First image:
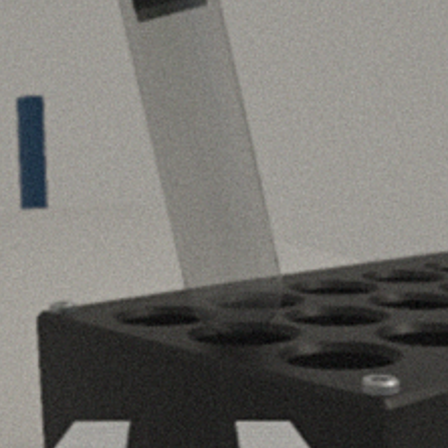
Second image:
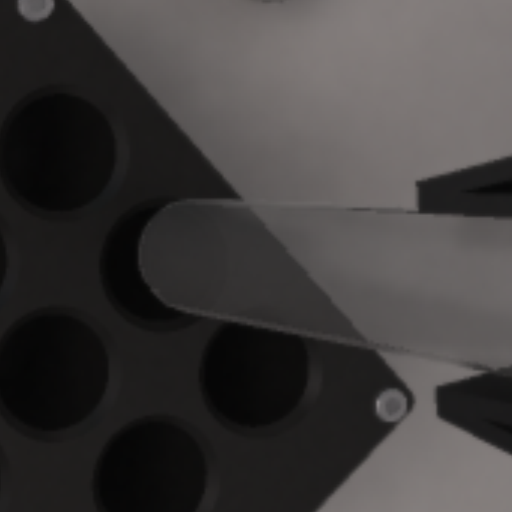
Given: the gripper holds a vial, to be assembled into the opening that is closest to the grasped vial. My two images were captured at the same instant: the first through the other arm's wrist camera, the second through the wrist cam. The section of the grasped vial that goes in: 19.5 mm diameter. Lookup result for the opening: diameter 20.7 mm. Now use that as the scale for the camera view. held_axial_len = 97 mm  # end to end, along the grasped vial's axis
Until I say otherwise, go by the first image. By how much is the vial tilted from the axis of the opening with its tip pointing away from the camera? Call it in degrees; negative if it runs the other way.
0.8
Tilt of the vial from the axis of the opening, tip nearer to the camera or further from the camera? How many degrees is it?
Further, 0.8 deg
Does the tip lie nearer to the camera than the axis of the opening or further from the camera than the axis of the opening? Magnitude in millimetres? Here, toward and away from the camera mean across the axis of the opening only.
Nearer, 2 mm
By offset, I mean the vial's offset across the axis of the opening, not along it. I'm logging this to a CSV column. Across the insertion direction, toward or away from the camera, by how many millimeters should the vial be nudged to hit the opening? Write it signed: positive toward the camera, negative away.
-2
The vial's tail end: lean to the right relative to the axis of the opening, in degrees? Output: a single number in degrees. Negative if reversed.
-11.4
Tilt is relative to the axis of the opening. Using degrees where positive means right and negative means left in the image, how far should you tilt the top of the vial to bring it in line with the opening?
11.4°
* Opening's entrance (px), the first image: (244, 333)
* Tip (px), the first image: (244, 333)
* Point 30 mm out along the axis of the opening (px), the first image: (241, 186)
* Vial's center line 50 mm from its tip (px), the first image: (189, 89)
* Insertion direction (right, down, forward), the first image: [0.03, 0.97, 0.22]
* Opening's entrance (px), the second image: (164, 264)
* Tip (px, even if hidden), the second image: (164, 251)
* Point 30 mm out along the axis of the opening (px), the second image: (242, 286)
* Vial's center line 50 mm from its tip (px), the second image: (373, 277)
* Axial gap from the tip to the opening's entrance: 1 mm
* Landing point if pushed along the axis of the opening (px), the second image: (163, 251)
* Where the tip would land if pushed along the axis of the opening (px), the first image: (244, 335)
